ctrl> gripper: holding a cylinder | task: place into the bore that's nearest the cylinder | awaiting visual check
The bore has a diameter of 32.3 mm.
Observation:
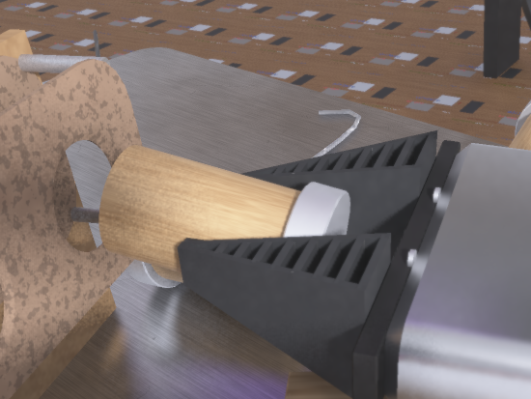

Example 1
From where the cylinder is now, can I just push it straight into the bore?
No. Swing the cylinder's rear end 11 degrees up in the image and 7 degrees towards the camera, pivoting on its leading end. Then guide it straight in.

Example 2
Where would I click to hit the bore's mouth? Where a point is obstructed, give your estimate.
(90, 197)

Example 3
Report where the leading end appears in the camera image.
(126, 199)

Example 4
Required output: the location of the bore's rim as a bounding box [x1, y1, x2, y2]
[56, 140, 121, 252]

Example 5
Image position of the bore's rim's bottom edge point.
(90, 252)

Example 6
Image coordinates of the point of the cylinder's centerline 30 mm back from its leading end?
(225, 228)

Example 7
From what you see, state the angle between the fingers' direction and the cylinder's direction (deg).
9 degrees

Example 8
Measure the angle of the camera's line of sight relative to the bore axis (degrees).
57 degrees

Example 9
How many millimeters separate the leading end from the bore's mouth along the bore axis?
12 mm

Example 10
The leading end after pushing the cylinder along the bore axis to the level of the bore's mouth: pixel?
(90, 196)

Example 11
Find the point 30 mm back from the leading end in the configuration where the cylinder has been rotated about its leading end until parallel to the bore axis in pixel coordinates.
(223, 206)
